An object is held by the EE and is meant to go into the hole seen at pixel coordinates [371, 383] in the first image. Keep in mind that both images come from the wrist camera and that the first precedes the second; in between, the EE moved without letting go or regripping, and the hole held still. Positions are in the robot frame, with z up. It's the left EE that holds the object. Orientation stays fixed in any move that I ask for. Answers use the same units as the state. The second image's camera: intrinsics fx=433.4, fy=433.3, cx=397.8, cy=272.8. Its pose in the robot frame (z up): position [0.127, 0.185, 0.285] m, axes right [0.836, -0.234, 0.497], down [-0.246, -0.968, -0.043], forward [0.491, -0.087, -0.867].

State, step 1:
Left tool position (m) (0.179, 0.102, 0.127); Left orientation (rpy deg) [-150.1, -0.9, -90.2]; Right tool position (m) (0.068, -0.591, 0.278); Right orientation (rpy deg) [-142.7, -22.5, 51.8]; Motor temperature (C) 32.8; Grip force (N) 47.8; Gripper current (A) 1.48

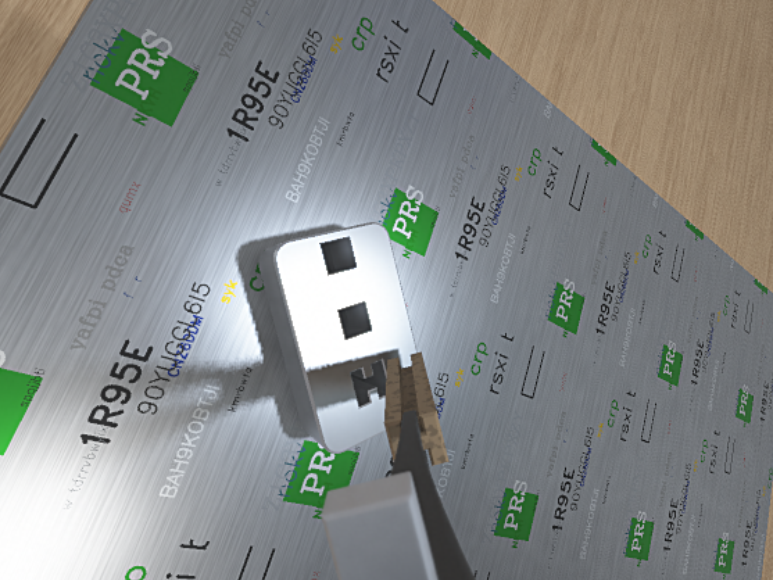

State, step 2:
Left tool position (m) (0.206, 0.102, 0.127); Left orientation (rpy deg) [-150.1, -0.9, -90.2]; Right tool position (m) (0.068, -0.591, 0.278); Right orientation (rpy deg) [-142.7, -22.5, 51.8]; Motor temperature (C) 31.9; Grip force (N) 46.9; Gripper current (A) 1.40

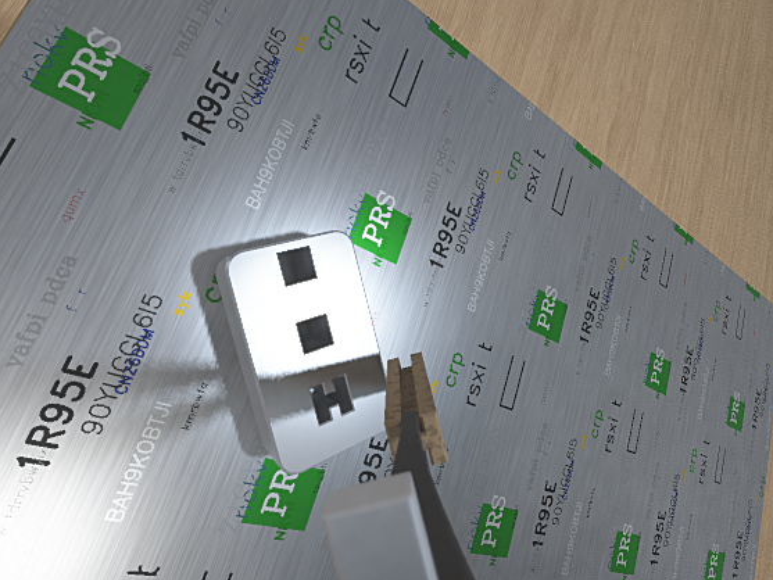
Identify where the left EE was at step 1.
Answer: (0.179, 0.102, 0.127)

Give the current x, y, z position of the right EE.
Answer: (0.068, -0.591, 0.278)
